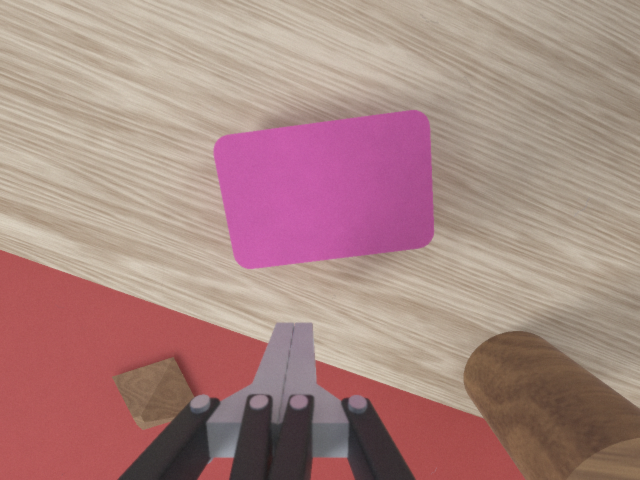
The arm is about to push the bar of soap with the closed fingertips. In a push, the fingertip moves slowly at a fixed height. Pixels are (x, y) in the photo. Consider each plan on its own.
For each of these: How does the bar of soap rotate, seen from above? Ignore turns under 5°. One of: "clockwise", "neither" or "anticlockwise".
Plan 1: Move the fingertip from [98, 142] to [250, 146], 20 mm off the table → clockwise
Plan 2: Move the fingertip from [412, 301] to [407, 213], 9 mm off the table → anticlockwise
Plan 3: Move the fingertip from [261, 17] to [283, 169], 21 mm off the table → anticlockwise
